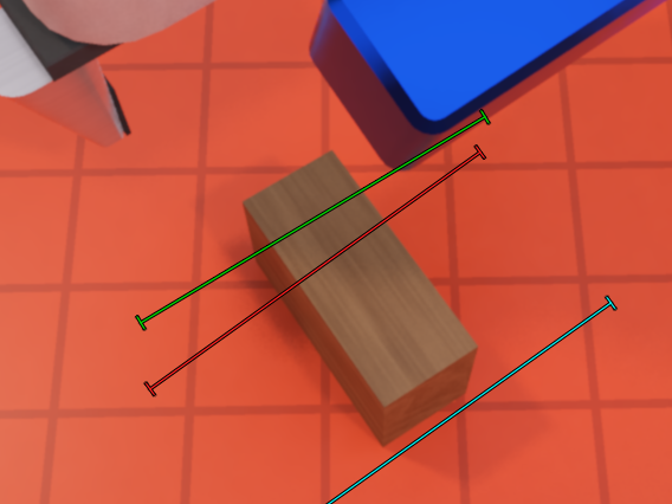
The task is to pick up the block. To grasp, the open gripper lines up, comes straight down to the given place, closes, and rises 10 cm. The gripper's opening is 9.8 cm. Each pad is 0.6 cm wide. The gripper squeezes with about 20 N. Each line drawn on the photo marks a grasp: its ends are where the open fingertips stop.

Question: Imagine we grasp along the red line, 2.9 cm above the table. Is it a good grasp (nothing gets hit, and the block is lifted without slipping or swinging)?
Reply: Yes.
